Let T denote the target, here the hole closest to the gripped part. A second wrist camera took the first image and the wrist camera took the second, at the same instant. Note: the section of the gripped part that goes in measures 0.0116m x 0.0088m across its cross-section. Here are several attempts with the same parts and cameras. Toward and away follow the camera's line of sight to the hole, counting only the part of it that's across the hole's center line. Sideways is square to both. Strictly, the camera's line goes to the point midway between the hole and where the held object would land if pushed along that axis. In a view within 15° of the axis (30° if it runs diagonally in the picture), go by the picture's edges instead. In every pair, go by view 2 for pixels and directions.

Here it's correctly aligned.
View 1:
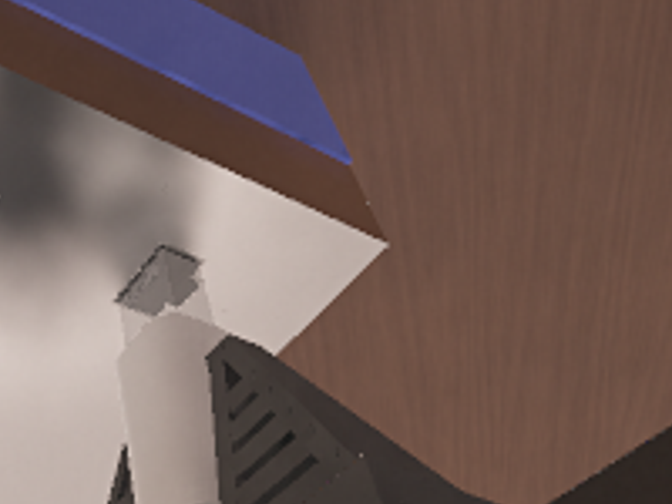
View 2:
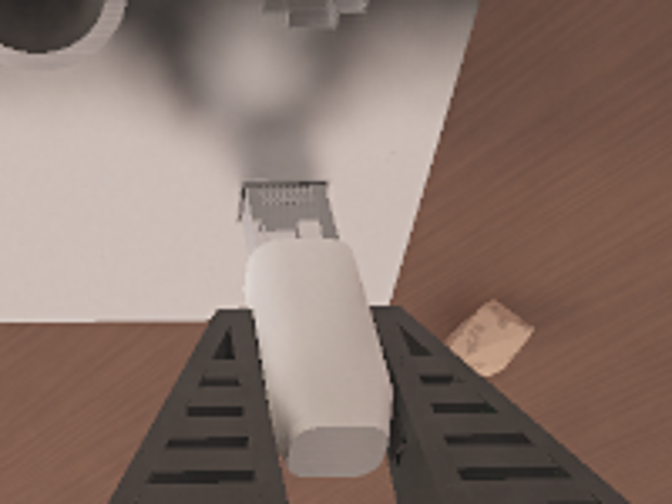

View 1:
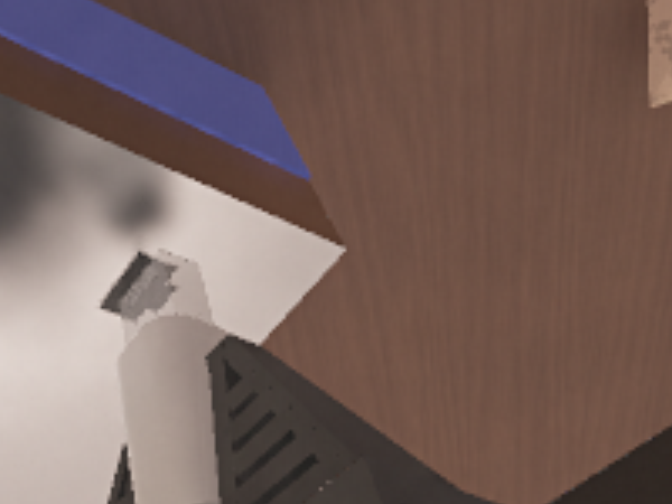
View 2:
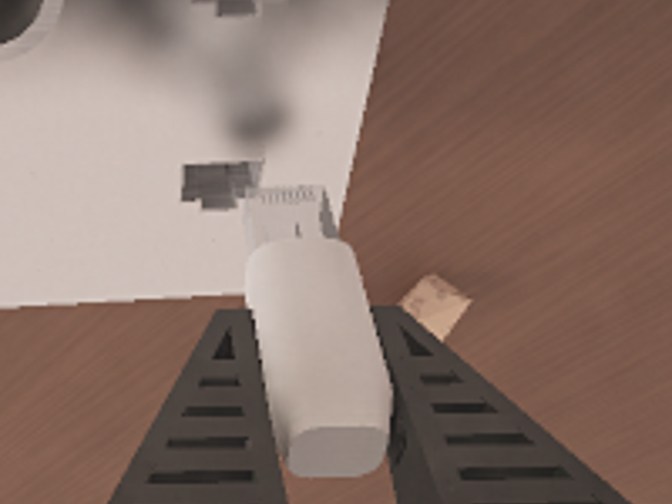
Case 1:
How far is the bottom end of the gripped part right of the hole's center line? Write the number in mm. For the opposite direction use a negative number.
8.1

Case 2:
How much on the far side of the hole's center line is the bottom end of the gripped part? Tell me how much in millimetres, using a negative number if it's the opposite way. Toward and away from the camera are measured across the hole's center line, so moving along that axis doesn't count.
-0.6
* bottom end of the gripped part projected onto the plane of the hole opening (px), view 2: x=270, y=163
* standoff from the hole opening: 9.3 mm

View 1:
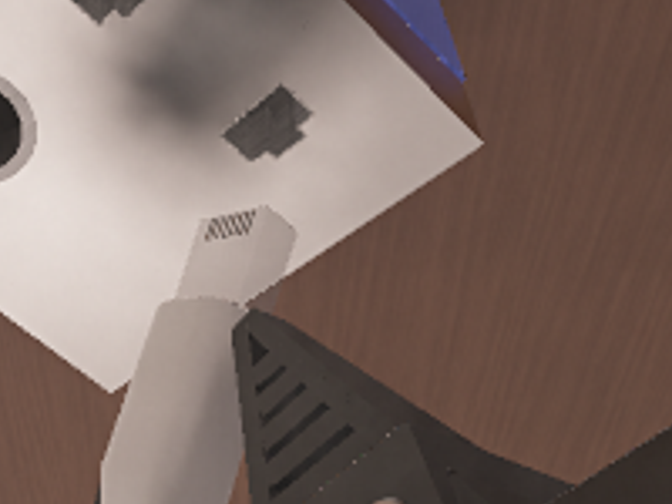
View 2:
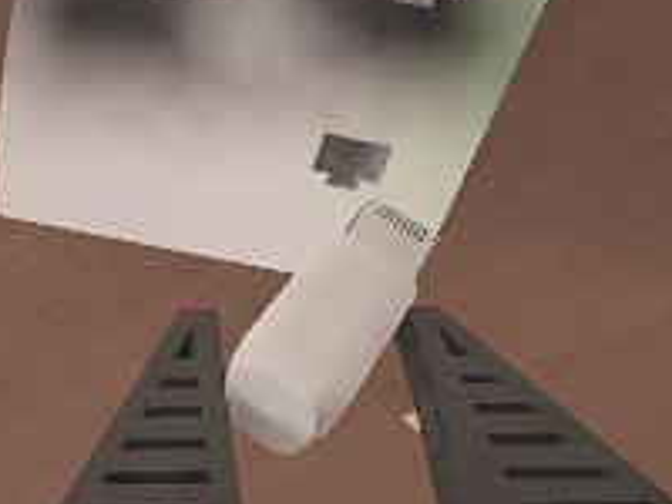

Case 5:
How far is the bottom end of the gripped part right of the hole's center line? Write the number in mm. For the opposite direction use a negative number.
2.7

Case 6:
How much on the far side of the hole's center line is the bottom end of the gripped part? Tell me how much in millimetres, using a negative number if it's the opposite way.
-3.4
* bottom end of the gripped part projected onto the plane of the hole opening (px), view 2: x=360, y=137
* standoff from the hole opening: 32.7 mm

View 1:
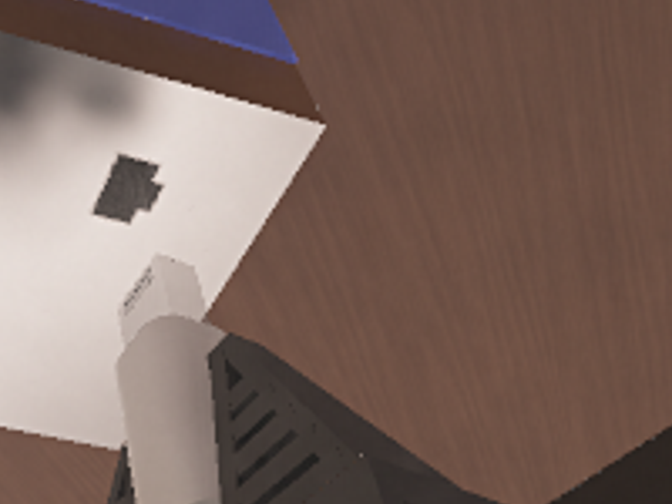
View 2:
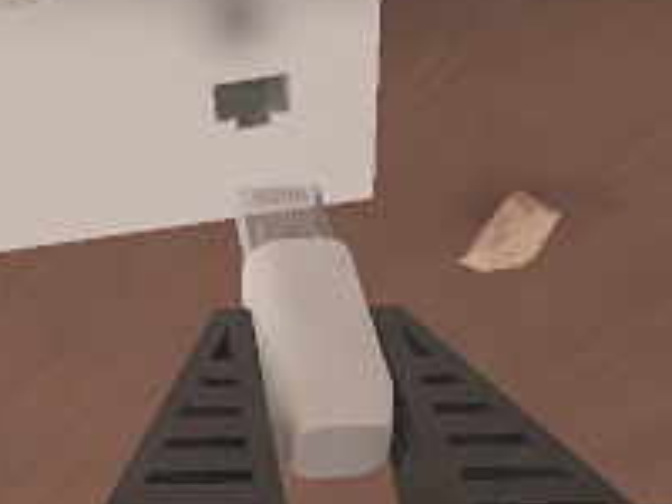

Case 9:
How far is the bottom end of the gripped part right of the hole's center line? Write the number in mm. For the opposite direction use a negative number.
0.2

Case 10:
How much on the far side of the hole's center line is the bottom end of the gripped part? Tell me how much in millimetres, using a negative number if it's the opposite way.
1.7
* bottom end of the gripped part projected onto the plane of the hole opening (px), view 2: x=254, y=105
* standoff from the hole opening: 25.3 mm

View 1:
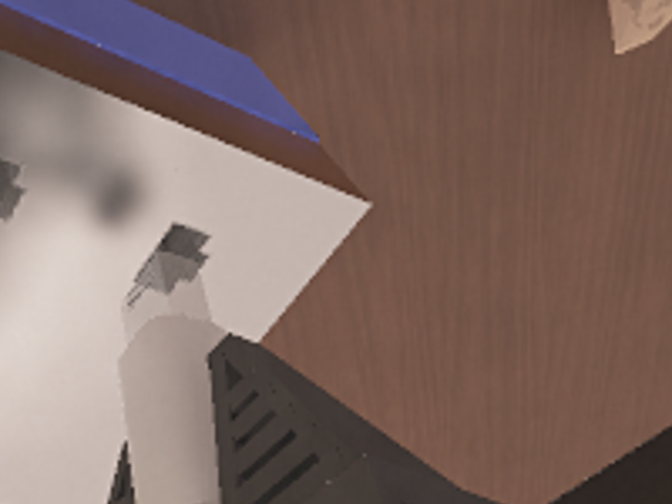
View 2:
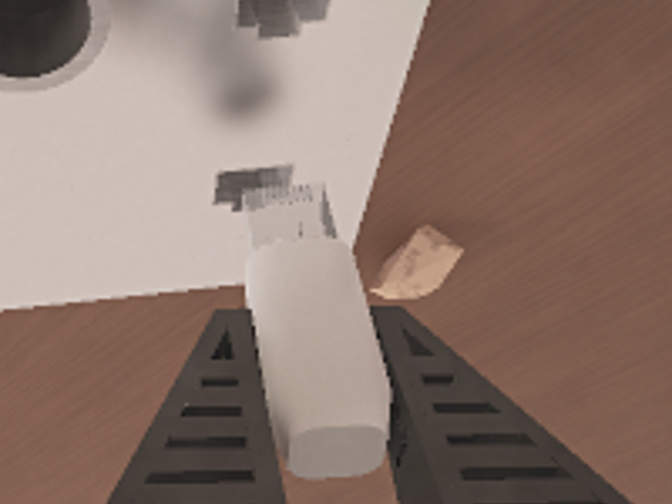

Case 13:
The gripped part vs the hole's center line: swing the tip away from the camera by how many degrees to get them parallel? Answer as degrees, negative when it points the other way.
-8

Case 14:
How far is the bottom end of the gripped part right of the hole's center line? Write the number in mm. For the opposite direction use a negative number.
3.4

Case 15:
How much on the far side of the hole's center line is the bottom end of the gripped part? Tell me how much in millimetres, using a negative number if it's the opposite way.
-6.6
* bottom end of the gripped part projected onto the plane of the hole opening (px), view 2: x=264, y=151
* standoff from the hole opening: 11.1 mm

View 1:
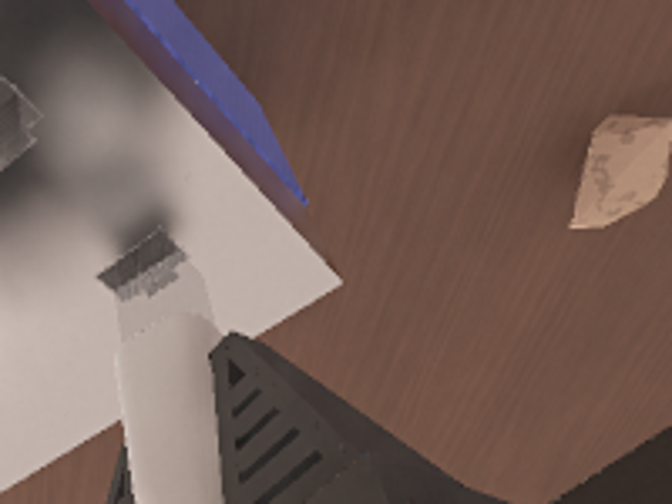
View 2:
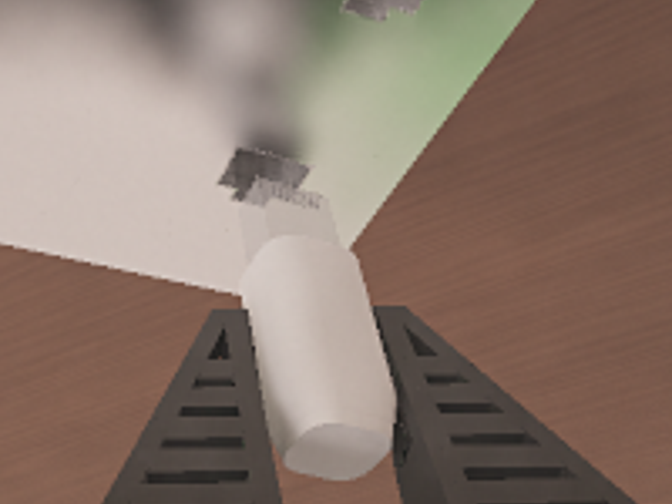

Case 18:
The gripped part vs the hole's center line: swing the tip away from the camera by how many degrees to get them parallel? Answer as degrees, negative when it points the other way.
-2

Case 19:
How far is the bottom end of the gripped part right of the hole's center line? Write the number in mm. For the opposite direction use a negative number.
1.7

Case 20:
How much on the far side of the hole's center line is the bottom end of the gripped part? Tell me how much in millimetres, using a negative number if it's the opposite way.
1.0
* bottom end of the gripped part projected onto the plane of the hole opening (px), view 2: x=276, y=177
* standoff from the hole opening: 5.7 mm
